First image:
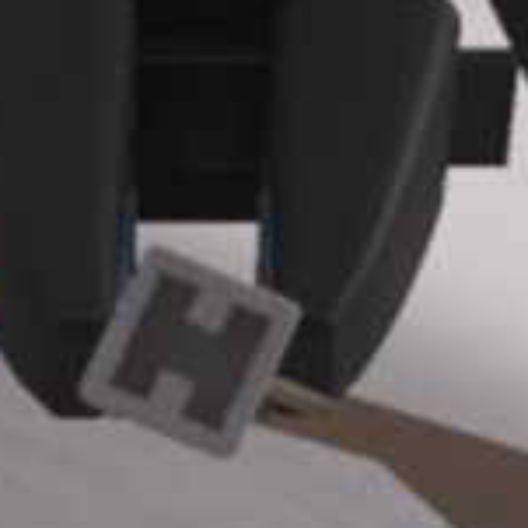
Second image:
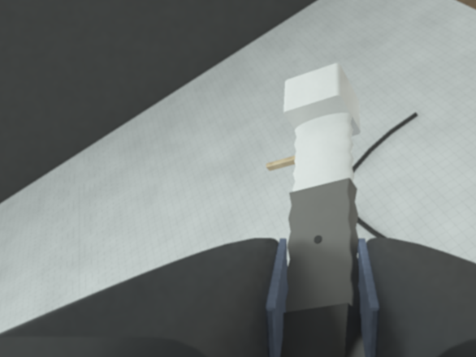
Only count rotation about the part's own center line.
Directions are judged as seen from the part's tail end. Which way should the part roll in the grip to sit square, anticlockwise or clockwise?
Clockwise
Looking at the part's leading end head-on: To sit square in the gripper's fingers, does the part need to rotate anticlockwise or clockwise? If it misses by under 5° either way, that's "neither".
Anticlockwise
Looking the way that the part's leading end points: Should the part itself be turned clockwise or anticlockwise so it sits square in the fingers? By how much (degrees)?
Clockwise, 23.7°
